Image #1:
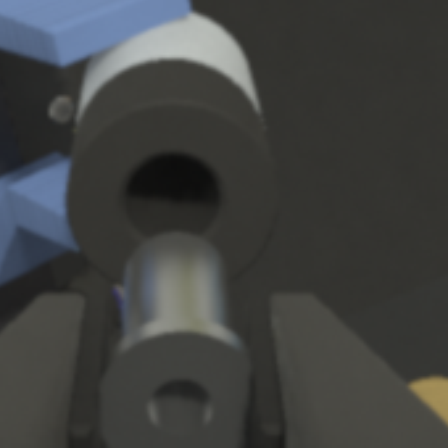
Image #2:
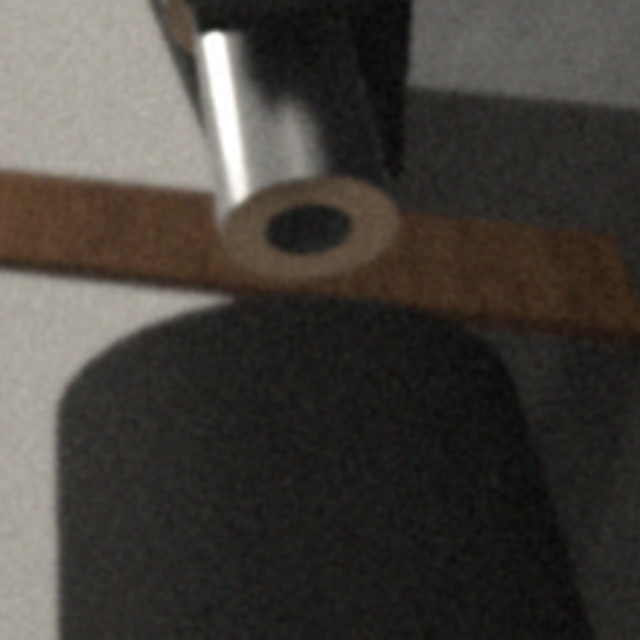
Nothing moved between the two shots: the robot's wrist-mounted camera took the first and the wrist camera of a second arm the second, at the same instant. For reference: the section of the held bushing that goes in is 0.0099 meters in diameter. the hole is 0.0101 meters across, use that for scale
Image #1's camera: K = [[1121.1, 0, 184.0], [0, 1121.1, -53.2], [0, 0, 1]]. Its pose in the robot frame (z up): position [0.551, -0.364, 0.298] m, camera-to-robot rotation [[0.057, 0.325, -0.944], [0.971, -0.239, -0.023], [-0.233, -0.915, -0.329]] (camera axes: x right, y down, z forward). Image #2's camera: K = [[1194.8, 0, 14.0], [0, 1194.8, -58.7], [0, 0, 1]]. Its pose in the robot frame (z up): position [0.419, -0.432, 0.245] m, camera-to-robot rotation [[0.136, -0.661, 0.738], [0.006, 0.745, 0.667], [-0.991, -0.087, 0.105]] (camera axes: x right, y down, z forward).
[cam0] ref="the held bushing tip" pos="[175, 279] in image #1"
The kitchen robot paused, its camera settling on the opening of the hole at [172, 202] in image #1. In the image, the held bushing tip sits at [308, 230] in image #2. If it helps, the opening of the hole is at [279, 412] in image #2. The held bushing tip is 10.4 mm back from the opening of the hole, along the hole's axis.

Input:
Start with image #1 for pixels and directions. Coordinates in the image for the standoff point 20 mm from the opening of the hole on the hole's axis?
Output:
[176, 302]
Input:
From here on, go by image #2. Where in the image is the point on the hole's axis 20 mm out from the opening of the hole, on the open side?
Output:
[231, 104]
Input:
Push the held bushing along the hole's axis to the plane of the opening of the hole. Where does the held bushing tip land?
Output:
[343, 407]
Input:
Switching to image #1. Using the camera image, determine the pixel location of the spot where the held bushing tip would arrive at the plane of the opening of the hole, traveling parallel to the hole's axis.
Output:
[173, 230]
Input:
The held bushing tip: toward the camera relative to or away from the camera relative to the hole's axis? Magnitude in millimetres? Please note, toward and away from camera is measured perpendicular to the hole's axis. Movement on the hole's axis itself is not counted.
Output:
Away, 3.1 mm
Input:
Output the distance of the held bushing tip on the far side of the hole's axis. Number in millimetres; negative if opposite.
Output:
3.1
